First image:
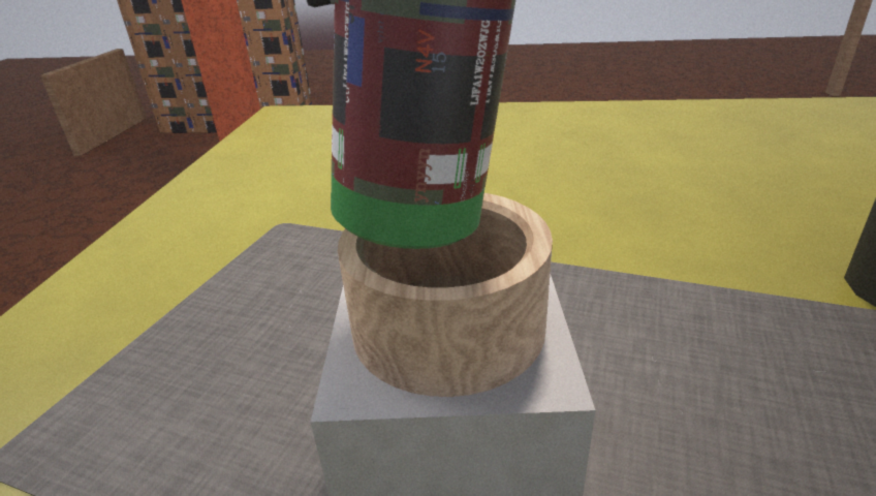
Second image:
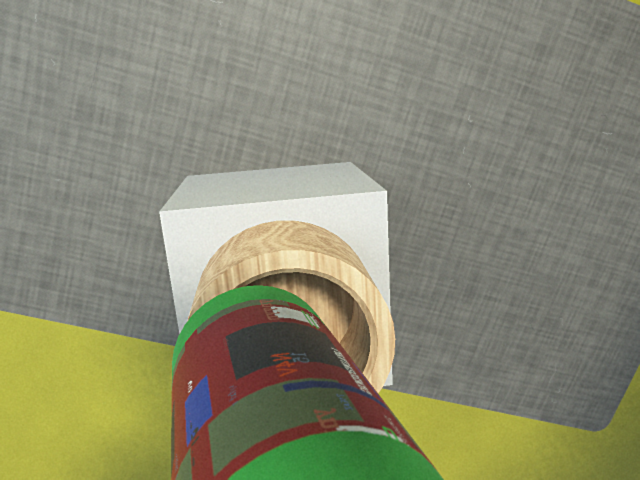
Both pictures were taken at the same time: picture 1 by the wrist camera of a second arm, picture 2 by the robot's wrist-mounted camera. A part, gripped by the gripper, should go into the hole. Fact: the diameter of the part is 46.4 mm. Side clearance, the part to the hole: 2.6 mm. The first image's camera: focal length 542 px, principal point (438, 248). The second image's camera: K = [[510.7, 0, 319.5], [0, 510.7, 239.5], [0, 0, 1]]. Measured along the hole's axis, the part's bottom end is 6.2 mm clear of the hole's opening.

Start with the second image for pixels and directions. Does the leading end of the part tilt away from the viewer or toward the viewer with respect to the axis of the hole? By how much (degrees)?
4° away

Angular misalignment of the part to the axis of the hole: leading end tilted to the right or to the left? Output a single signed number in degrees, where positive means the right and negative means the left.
-9

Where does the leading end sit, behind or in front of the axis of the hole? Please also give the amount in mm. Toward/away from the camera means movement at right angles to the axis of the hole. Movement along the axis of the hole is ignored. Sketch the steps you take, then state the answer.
The second image: leading end at (252, 357), hole at (291, 351)
The first image: leading end at (405, 216), hole at (444, 236)
Let g be the gap along the axis, d the offset away from the second image's camera, and s the offset to the right in the second image
s ≈ -12.0 mm
In the second image it looks 0.2 mm out along the axis: 0.49 g + 0.87 d + 0.07 s = 0.2
In the first image it looks 6.8 mm out along the axis: 0.86 g - 0.5 d - 0.02 s = 6.8
Solving: g = 6.3 mm, d = -2.3 mm
=> 2.3 mm in front
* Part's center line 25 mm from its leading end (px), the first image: (412, 139)
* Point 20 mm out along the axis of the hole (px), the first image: (441, 177)
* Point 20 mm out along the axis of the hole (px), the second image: (295, 386)
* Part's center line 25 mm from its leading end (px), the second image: (266, 399)
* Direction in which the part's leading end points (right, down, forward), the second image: [-0.27, -0.21, 0.94]
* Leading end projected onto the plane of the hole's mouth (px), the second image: (252, 347)
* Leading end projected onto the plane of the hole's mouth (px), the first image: (407, 233)

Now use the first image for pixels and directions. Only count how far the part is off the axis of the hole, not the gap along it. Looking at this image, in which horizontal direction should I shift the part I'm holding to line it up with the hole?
To the right.

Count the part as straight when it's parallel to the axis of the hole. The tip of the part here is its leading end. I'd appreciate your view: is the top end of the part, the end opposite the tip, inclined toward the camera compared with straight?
No
